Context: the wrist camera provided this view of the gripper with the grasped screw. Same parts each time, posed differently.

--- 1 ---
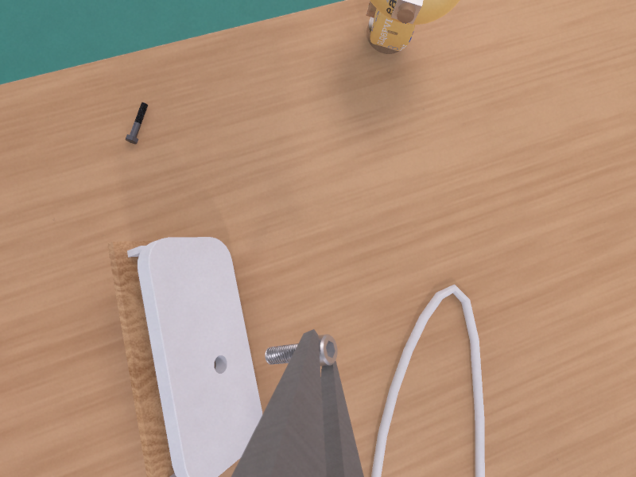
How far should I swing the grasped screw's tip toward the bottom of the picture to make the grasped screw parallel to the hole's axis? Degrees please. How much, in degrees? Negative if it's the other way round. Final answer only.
0
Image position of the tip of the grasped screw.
[270, 355]
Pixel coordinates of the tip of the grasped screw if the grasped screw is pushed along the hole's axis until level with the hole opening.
[223, 360]
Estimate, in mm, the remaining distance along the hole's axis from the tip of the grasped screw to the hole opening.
29.9 mm

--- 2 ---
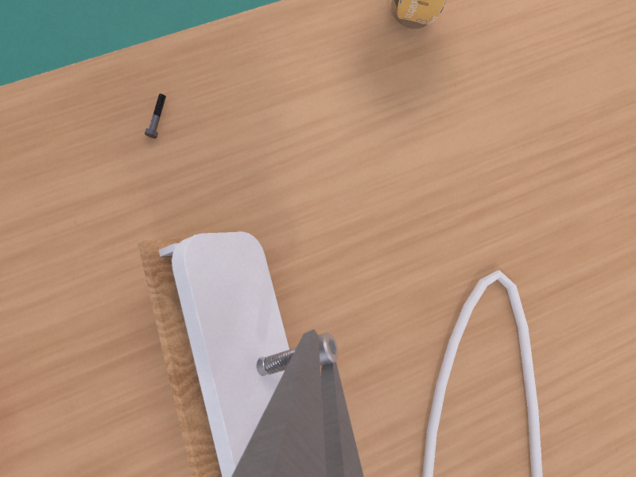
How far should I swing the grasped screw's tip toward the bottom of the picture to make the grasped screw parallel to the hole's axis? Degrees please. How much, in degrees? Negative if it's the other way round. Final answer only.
-7
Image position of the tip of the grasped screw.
[267, 365]
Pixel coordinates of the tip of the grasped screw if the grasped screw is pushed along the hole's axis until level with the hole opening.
[257, 367]
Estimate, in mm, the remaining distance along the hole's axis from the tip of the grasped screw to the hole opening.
6.2 mm

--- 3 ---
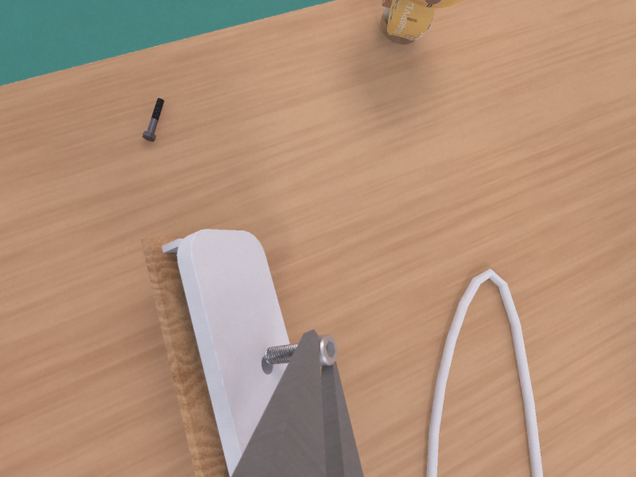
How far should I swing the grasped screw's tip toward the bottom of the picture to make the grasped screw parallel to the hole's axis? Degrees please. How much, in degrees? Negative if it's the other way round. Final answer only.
5
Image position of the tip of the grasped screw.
[270, 355]
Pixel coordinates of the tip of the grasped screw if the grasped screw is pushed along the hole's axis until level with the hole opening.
[267, 356]
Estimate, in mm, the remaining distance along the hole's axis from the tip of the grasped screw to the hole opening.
1.7 mm

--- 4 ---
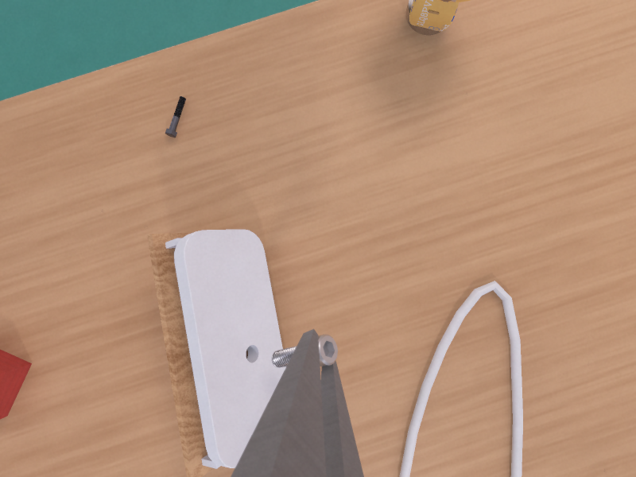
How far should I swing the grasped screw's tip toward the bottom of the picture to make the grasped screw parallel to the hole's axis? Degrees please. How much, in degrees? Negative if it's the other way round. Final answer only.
-6
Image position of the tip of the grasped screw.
[277, 359]
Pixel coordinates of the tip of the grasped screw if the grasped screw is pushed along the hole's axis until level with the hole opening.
[248, 359]
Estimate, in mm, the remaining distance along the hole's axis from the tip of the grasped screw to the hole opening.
19.8 mm

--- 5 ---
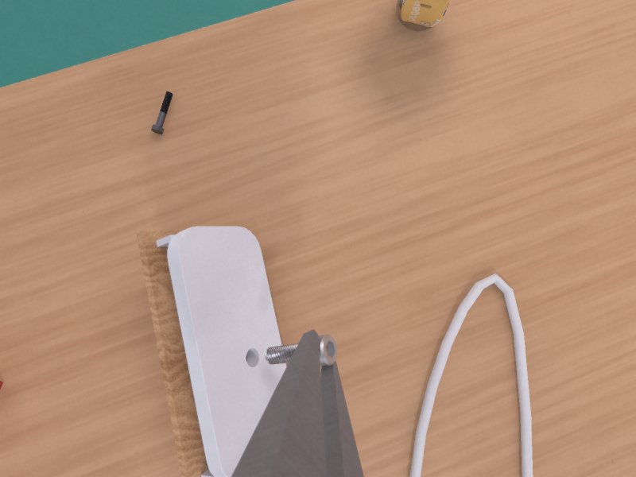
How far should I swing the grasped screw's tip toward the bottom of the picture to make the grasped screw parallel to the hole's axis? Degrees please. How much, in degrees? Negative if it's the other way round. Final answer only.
0
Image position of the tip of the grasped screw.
[270, 355]
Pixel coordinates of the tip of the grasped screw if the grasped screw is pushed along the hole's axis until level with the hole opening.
[252, 357]
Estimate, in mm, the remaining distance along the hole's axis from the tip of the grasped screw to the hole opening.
11.1 mm

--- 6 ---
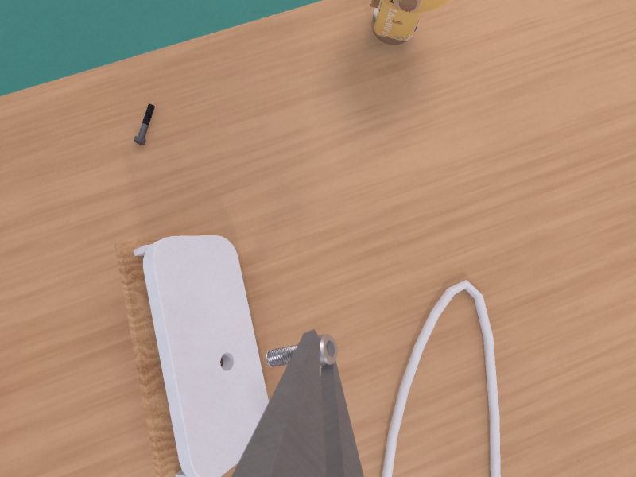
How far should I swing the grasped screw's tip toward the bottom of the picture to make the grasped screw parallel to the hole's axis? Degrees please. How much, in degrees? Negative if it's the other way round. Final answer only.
-2
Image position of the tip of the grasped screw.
[271, 358]
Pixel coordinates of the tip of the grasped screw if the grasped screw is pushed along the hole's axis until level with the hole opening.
[229, 362]
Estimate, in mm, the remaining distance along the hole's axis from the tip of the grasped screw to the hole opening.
27.5 mm

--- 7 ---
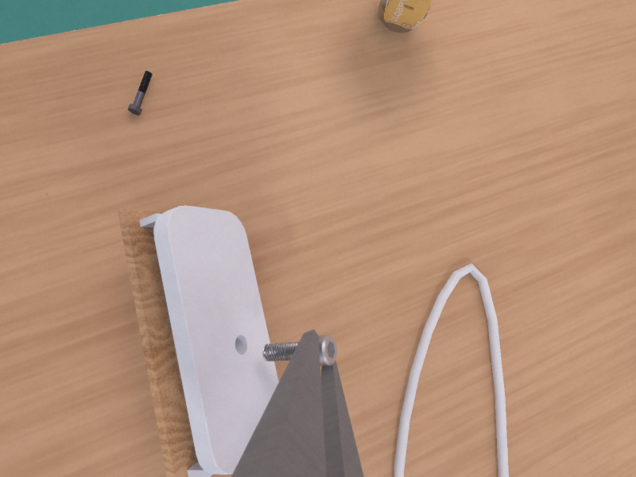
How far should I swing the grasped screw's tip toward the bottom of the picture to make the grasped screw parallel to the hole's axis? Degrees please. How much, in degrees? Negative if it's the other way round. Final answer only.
5
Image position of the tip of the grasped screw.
[267, 352]
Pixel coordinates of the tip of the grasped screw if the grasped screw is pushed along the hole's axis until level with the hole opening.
[249, 355]
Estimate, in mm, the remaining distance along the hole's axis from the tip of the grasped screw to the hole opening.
9.9 mm

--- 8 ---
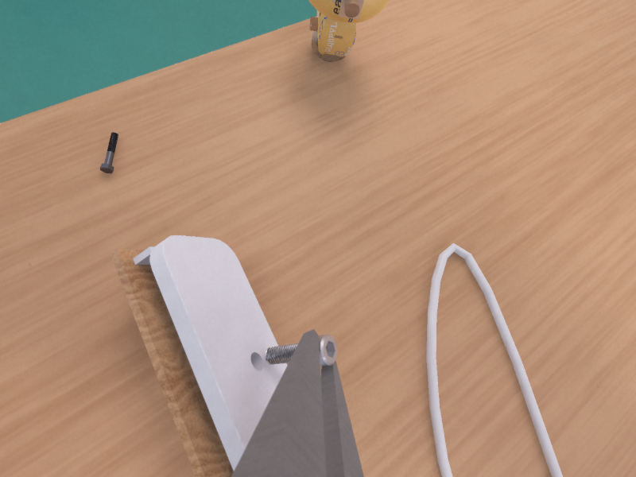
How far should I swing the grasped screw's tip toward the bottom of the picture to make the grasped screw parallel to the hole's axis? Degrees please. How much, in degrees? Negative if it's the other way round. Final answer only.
16
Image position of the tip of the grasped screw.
[270, 355]
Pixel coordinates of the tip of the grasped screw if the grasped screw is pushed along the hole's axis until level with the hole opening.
[263, 359]
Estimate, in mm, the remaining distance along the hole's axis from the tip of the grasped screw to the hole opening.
4.2 mm
